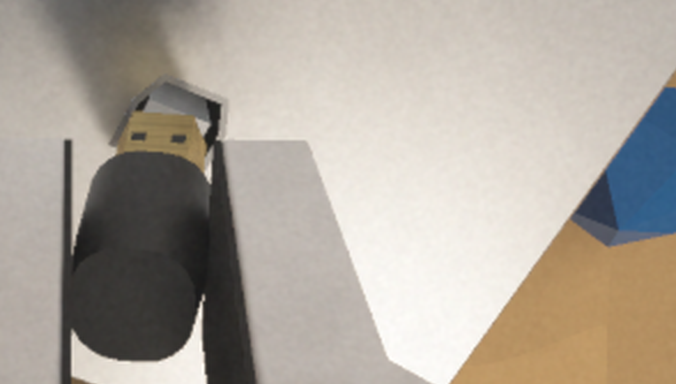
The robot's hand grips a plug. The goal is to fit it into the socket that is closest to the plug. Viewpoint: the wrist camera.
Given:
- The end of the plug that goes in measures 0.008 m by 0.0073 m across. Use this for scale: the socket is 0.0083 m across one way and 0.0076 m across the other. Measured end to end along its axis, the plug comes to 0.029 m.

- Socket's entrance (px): (175, 125)
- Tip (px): (162, 148)
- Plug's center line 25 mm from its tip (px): (136, 280)
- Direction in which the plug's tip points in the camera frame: [0.15, -0.41, 0.90]
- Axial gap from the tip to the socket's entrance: 2.5 mm
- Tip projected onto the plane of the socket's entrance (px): (160, 135)
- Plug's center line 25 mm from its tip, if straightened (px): (182, 306)
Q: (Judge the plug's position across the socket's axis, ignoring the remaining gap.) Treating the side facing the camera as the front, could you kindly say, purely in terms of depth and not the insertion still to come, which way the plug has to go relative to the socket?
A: Toward the front
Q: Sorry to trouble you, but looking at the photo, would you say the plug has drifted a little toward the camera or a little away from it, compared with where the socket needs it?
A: away
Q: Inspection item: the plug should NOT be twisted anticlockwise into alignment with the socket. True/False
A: True
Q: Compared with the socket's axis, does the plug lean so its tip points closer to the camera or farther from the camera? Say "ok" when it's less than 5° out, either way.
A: Farther
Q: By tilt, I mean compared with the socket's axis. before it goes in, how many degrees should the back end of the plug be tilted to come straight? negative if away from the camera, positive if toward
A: -6°
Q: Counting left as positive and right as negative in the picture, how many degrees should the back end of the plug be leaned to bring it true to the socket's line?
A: -8°
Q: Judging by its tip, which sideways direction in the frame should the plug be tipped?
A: Left
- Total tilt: 10°
